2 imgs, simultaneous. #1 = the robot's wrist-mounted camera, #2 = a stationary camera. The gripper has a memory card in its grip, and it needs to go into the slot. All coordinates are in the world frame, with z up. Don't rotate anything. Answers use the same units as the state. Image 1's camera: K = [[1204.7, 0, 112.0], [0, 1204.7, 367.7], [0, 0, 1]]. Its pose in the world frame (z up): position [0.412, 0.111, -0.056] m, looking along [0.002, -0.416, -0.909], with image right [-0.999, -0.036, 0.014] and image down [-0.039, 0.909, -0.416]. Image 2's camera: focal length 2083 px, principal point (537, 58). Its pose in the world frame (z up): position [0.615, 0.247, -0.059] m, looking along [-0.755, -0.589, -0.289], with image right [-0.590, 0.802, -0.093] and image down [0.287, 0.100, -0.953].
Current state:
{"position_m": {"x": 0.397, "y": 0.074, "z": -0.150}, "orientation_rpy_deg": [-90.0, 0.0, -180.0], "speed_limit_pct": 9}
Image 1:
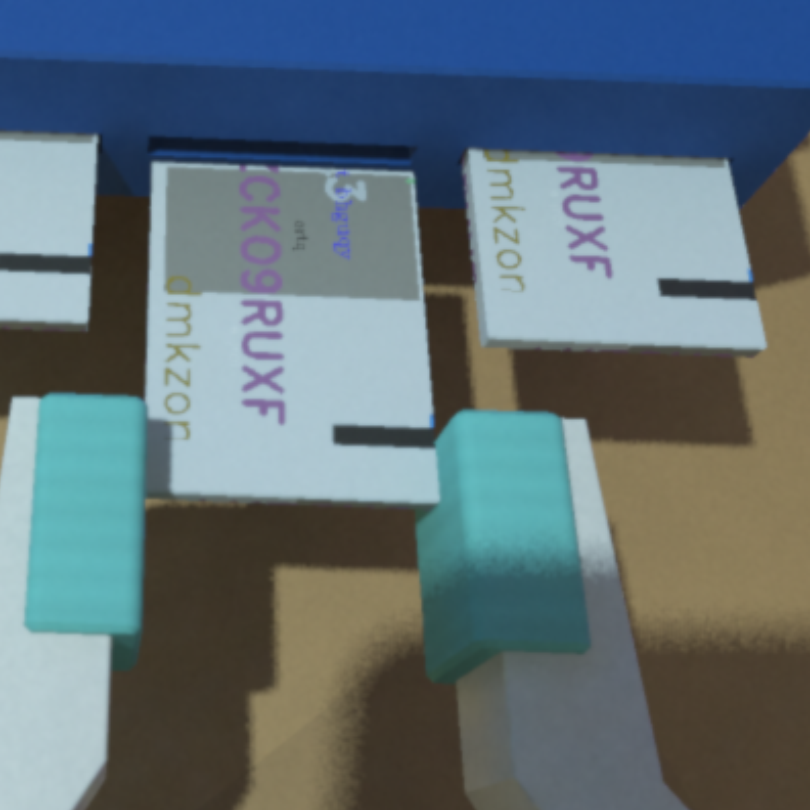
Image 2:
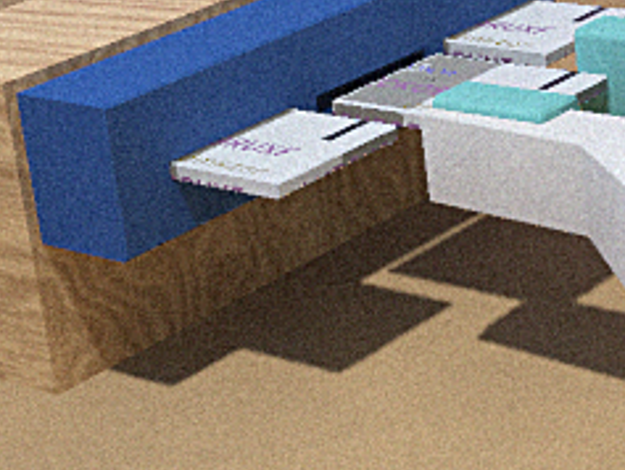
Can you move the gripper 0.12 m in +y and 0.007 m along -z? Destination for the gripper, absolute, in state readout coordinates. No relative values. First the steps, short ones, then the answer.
Now at {"x": 0.397, "y": 0.074, "z": -0.150}
Move by {"x": 0.000, "y": 0.120, "z": -0.007}
x: 0.397 + 0.000 = 0.397
y: 0.074 + 0.120 = 0.194
z: -0.150 - 0.007 = -0.157
Answer: {"x": 0.397, "y": 0.194, "z": -0.157}
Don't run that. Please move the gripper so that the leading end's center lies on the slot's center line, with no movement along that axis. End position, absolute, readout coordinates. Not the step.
{"x": 0.397, "y": 0.074, "z": -0.150}
